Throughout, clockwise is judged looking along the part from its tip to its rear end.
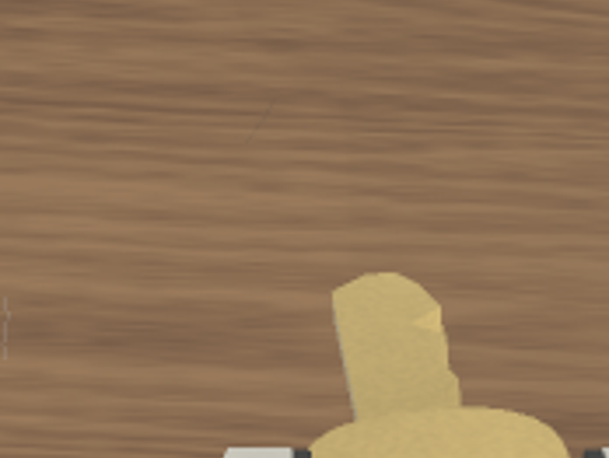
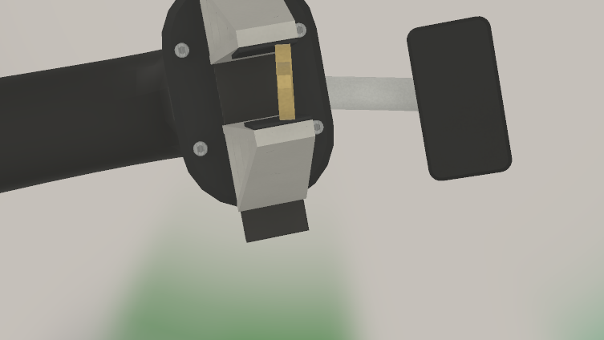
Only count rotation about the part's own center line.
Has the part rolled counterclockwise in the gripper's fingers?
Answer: No
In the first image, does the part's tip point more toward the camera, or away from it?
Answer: Away
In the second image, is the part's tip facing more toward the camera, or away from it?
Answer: Toward
